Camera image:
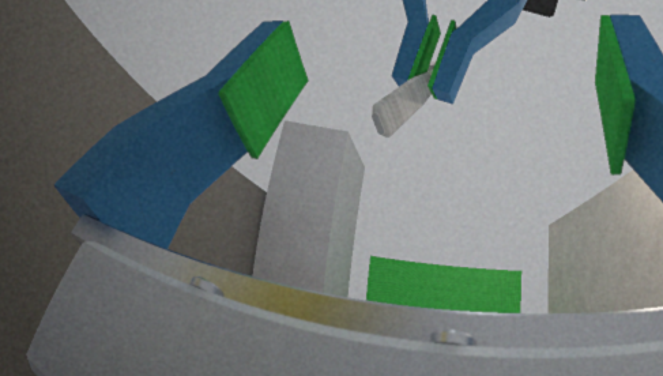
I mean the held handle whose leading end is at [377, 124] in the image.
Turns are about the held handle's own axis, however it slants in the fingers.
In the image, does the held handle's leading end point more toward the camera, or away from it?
Toward

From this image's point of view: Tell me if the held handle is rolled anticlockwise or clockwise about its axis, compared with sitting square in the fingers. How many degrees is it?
Anticlockwise, 32 degrees
